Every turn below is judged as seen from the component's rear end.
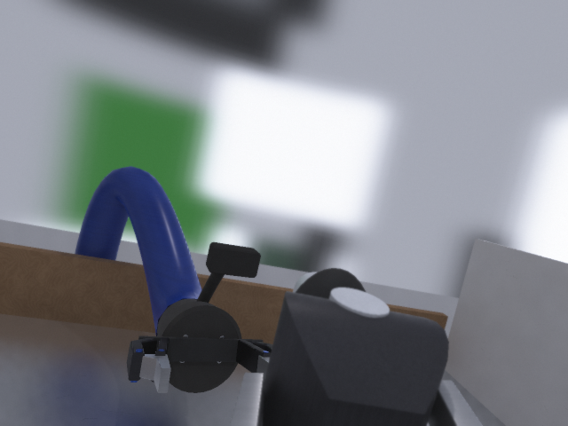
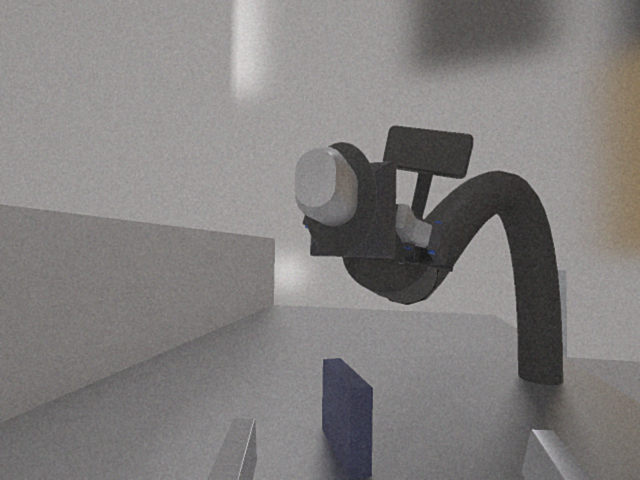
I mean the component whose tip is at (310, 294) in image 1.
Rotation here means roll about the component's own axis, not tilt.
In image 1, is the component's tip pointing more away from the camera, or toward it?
Away
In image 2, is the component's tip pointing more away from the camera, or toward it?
Toward
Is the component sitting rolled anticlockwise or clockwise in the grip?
Clockwise
